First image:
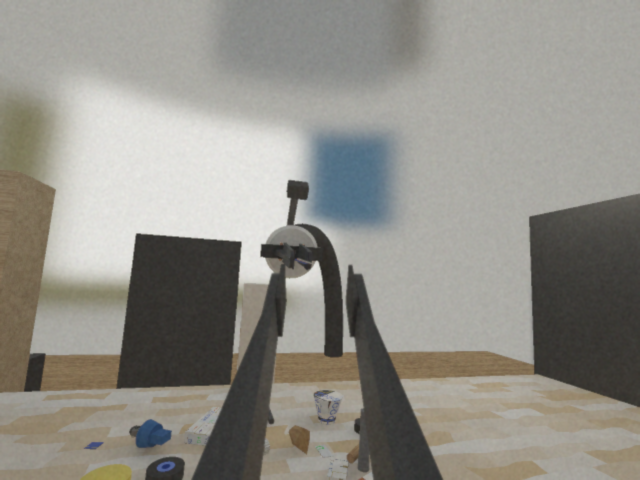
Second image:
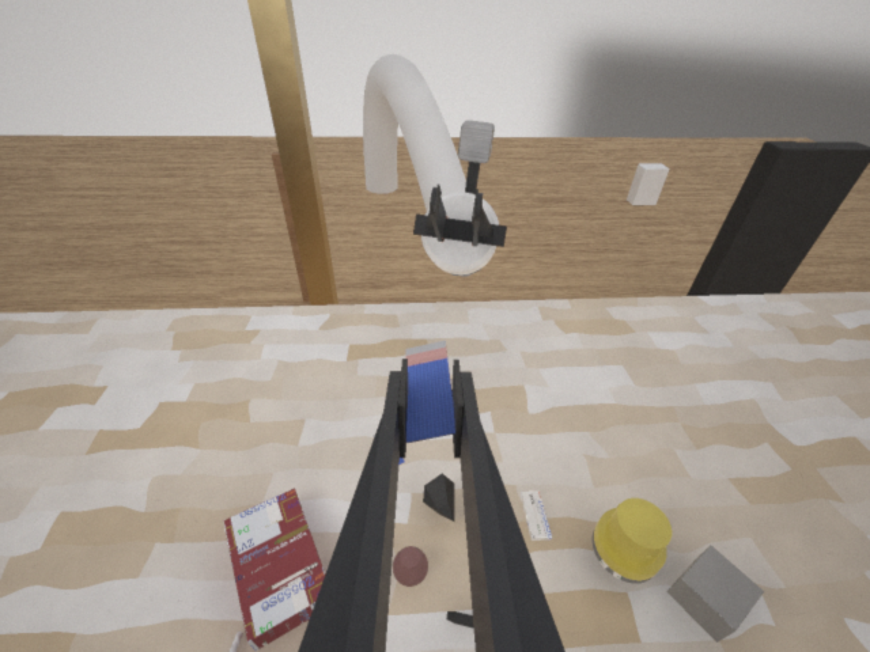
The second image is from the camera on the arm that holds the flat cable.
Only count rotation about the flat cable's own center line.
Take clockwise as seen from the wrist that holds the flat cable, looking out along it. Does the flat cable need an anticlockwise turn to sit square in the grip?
No
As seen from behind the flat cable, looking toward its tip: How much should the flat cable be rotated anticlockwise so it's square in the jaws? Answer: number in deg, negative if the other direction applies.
-15
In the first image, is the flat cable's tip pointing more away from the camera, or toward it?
Toward
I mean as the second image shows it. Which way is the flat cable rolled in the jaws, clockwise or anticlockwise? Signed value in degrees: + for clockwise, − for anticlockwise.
-15
